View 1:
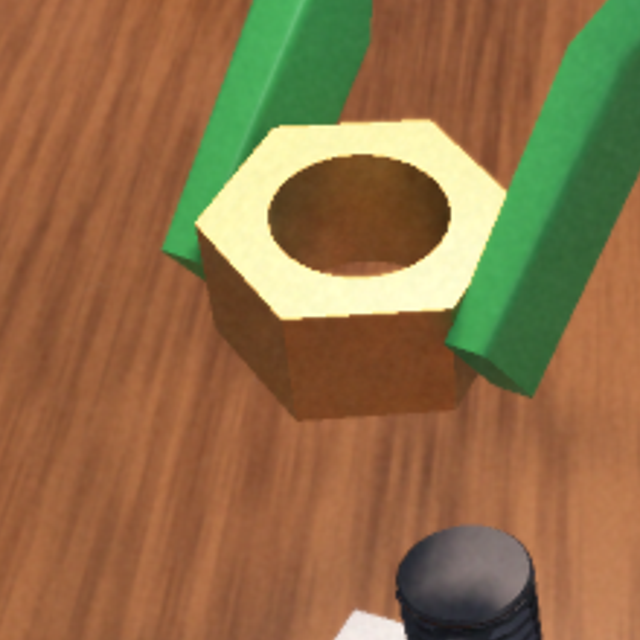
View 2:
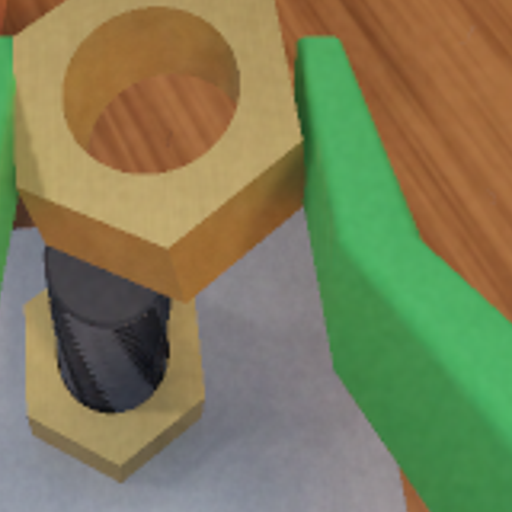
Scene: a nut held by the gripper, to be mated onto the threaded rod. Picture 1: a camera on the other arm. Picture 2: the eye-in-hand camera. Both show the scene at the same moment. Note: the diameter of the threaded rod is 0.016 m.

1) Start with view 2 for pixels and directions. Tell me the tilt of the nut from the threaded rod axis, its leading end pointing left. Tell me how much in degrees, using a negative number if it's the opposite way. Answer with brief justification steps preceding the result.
Leading end at (168, 150)
10 mm back along its center line: (155, 104)
If it were straight, that would be at (170, 109)
The difference has a component of 15.2 px left
At about 10.58 px/mm, that's 15.2 / 10.58 = 1.4 mm
Its back end leans asin(1.4 / 10) = 8° that way, so its leading end points right
Answer: -8

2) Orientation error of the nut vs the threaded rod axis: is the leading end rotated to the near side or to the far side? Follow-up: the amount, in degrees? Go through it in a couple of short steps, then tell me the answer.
If it were straight, the nut would be seen about 22° from end-on
It's seen about 25° from end-on
Its back end leans 25 - 22 = 3° to the far side, so its leading end points to the near side
Answer: 3° to the near side

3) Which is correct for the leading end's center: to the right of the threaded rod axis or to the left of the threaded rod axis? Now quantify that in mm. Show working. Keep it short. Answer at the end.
Leading end at (168, 150), threaded rod at (108, 257)
Gap along the axis ≈ 33.0 mm
Pushed straight on, it lands at (162, 257)
Its miss has a component of 54.7 px right
Scale that way ≈ 8.26 px/mm
Offset = 54.7 / 8.26 = 6.6 mm
Answer: 6.6 mm right
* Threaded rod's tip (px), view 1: (464, 571)
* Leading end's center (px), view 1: (368, 320)
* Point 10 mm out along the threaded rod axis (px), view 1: (453, 507)
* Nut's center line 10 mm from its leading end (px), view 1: (362, 243)
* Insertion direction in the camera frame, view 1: [0.05, 0.68, 0.73]
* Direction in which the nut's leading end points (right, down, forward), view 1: [-0.05, 0.59, 0.81]
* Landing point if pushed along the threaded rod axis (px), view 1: (413, 553)

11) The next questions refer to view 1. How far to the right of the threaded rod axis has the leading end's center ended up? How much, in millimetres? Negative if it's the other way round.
-5.1

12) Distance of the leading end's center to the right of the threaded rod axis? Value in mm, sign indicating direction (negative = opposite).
-5.1
